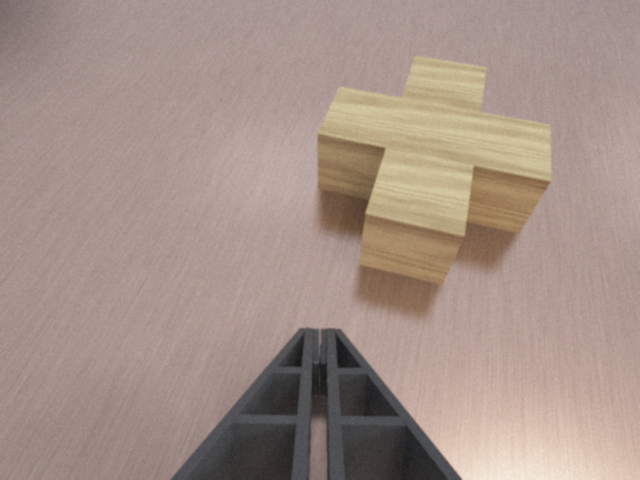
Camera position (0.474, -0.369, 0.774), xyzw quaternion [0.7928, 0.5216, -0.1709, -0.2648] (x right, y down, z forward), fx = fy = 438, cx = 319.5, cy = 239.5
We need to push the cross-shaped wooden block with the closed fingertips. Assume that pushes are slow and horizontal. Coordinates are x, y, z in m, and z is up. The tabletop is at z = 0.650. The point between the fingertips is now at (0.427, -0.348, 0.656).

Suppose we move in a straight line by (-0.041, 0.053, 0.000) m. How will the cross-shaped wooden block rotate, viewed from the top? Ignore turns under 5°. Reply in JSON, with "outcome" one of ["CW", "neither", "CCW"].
{"outcome": "neither"}

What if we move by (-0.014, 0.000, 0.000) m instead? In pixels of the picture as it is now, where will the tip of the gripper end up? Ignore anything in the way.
(301, 302)
